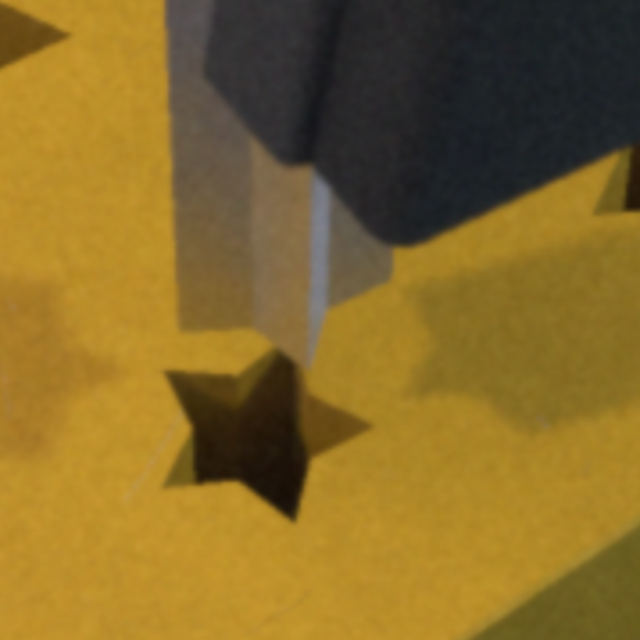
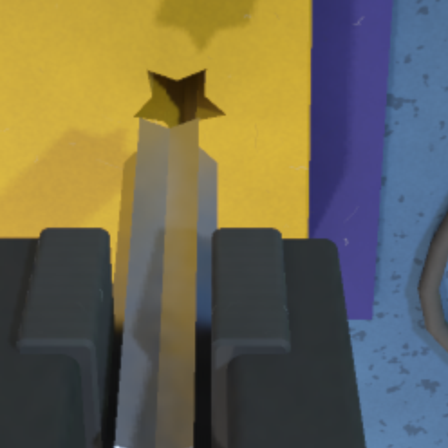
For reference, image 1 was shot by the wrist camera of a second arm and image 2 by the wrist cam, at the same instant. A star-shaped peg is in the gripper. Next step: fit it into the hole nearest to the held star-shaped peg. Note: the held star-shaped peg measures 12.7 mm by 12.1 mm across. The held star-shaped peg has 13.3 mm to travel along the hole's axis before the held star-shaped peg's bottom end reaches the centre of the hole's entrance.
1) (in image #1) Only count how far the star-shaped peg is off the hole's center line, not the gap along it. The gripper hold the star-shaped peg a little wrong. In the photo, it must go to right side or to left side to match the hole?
Left side
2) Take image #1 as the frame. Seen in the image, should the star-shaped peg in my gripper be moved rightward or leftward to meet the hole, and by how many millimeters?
Leftward, 1.2 mm
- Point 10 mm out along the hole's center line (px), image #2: (176, 145)
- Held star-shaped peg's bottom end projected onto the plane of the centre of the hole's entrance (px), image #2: (174, 92)
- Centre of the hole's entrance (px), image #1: (257, 427)
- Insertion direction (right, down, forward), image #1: [-0.02, 0.55, 0.84]
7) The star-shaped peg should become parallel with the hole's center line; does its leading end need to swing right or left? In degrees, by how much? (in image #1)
0°
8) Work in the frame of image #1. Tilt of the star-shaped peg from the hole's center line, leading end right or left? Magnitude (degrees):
0°
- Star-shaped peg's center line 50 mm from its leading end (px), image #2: (157, 435)
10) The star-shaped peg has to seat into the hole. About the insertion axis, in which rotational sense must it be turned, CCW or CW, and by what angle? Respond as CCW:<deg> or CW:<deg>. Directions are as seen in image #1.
CCW:2
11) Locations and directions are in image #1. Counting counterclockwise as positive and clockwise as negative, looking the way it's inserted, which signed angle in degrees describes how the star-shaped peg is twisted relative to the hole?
-2°
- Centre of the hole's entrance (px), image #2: (178, 103)
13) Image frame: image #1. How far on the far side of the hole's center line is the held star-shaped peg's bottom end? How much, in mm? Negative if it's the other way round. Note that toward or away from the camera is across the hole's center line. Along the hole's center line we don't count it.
1.5
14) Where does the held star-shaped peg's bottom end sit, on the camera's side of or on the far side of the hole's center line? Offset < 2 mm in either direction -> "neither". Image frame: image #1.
neither
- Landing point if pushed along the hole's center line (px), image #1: (276, 405)
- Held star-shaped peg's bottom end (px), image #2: (170, 149)
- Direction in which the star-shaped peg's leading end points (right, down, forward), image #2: [0.00, -0.68, 0.73]
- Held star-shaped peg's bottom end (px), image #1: (275, 280)
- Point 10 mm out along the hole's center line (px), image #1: (255, 335)
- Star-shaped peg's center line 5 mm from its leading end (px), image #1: (275, 231)
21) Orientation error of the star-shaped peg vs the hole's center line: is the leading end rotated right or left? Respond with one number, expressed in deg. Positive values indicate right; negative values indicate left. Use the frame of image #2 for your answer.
-1
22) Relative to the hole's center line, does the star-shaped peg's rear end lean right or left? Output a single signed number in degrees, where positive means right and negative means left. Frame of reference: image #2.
1
